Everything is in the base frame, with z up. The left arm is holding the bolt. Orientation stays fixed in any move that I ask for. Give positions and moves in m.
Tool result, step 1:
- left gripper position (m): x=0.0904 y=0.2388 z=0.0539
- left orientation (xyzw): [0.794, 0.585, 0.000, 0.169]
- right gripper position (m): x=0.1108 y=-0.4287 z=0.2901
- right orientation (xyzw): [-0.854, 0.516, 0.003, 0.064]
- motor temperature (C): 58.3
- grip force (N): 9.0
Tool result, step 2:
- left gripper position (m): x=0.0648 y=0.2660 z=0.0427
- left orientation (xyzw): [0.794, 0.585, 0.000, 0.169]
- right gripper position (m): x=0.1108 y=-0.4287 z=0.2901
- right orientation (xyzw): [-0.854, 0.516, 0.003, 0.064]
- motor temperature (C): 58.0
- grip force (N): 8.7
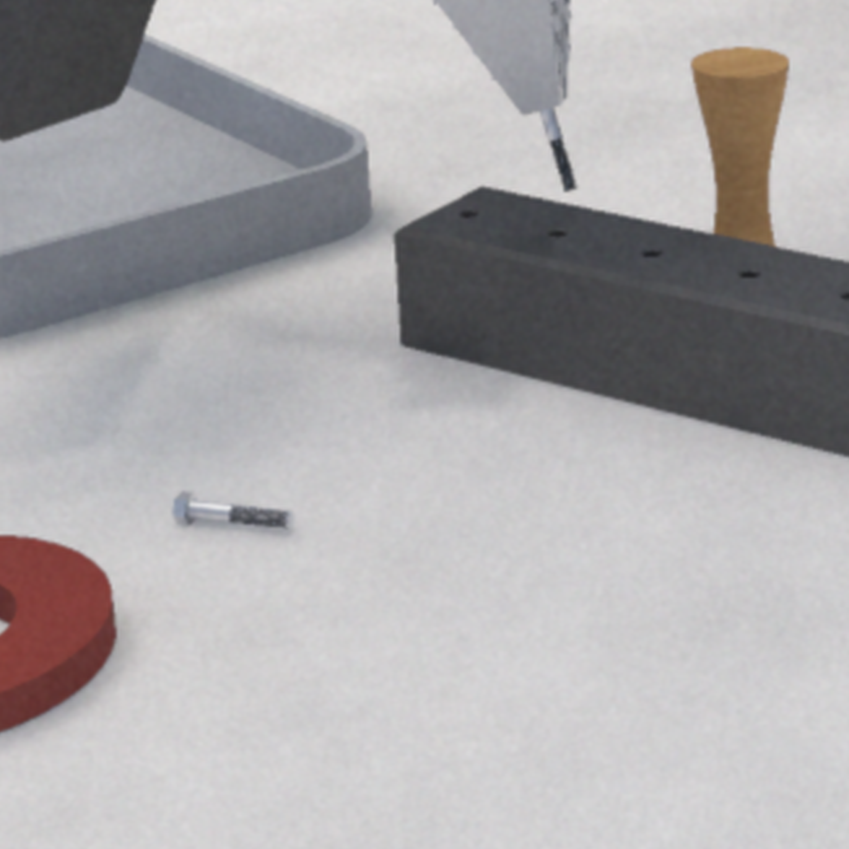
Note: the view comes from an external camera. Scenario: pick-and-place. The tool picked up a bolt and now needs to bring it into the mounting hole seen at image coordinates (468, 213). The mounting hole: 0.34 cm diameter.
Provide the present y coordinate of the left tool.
0.2660
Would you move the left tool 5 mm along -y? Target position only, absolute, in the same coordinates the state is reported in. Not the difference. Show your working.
Now at x=0.0648 y=0.2660 z=0.0427
Move by x=0.0000 y=-0.0050 z=0.0000
x: 0.0648 + 0.0000 = 0.0648
y: 0.2660 - 0.0050 = 0.2610
z: 0.0427 + 0.0000 = 0.0427
So: x=0.0648 y=0.2610 z=0.0427
